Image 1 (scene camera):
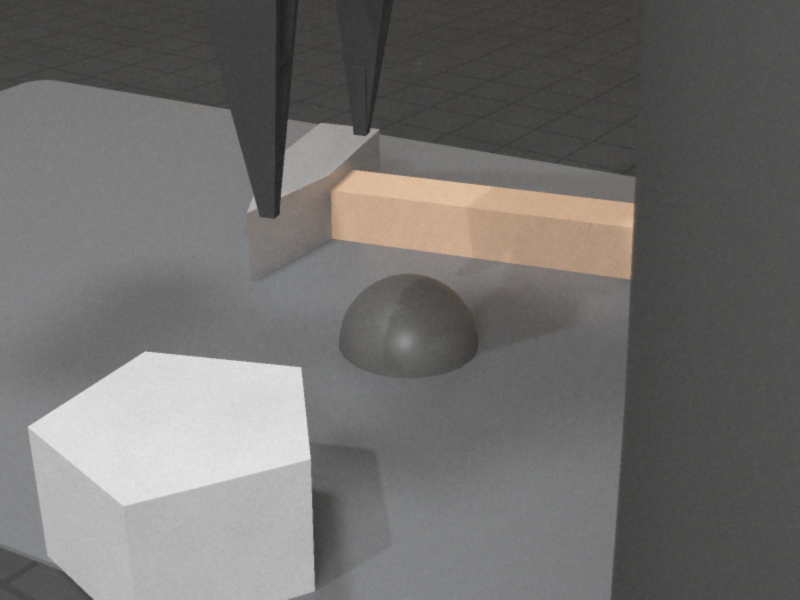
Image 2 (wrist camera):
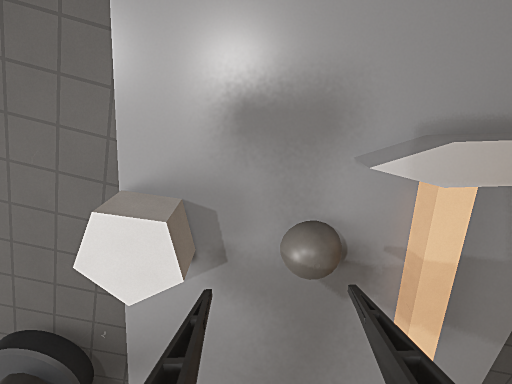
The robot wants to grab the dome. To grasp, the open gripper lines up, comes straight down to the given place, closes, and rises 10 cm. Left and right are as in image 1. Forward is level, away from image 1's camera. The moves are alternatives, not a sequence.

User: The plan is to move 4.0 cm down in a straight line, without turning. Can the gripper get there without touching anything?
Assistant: Yes.

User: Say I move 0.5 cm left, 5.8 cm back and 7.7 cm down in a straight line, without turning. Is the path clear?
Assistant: No.

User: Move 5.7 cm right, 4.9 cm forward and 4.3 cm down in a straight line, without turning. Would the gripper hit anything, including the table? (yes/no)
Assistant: no

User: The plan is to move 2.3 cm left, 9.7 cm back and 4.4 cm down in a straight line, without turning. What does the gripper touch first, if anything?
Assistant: The pentagonal block
